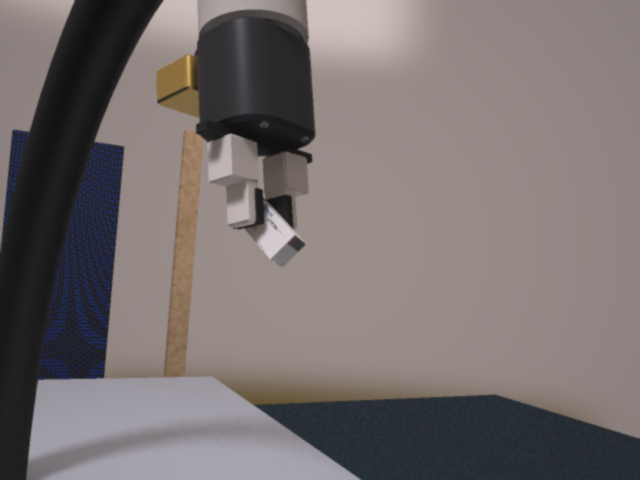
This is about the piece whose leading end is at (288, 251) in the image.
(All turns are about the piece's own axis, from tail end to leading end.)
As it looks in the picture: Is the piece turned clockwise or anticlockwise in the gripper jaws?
Clockwise
